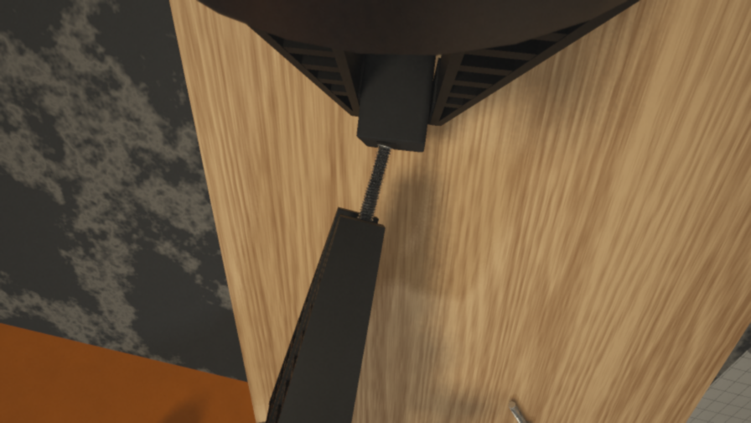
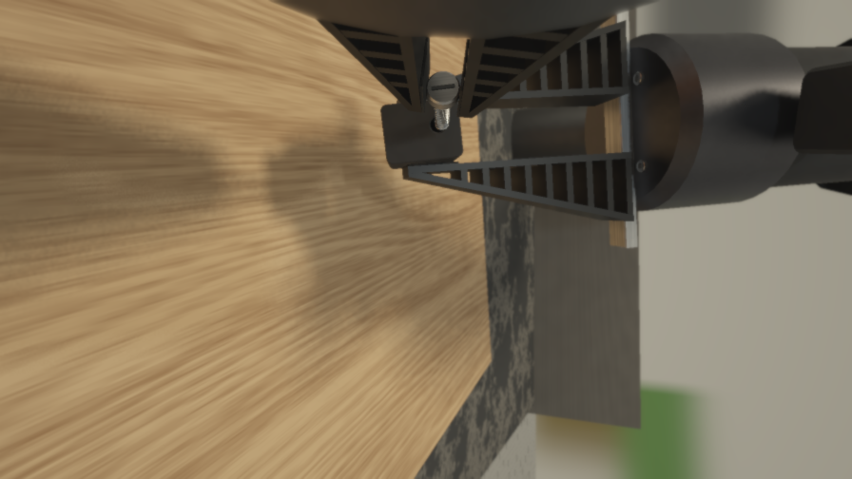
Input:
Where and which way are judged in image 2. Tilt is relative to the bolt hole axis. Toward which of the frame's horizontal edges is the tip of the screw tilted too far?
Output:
Toward the bottom edge
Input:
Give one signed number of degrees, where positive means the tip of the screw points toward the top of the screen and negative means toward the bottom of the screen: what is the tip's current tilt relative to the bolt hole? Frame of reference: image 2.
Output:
-9
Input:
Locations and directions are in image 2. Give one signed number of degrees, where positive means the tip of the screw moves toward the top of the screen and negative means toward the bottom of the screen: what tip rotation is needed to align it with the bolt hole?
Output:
9
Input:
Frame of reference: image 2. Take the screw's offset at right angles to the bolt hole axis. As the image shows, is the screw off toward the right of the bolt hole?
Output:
Yes
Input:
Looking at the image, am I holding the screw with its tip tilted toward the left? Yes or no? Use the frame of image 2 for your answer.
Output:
No
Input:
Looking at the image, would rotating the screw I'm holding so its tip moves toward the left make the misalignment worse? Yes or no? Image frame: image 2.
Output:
No
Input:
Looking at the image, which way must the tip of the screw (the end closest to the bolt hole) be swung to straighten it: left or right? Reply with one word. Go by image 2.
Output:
left
